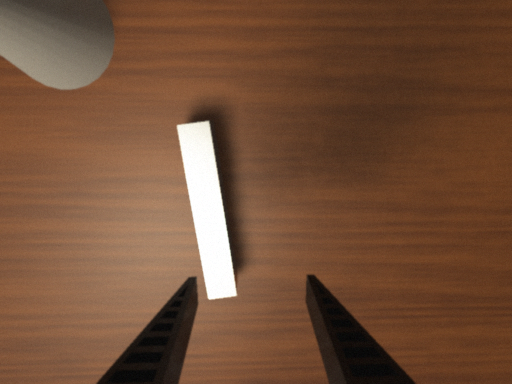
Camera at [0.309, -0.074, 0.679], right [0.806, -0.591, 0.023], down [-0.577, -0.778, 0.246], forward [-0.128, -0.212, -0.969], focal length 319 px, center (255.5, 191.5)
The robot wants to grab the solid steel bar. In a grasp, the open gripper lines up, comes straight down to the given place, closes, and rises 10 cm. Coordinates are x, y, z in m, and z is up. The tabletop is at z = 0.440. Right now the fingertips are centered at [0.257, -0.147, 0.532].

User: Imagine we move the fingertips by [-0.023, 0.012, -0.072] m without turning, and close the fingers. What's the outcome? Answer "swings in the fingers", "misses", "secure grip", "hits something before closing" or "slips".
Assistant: secure grip

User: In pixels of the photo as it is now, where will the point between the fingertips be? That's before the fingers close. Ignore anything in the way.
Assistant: [215, 241]

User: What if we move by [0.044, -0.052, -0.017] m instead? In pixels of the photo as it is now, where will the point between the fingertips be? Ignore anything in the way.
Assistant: [364, 296]

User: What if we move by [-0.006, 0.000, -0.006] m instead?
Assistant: [243, 289]

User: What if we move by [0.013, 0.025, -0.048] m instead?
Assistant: [244, 210]

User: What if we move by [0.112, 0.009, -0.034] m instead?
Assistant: [400, 140]

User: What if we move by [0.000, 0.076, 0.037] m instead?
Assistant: [125, 192]

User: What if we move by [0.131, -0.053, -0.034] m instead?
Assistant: [477, 204]

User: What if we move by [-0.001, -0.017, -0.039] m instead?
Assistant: [265, 276]
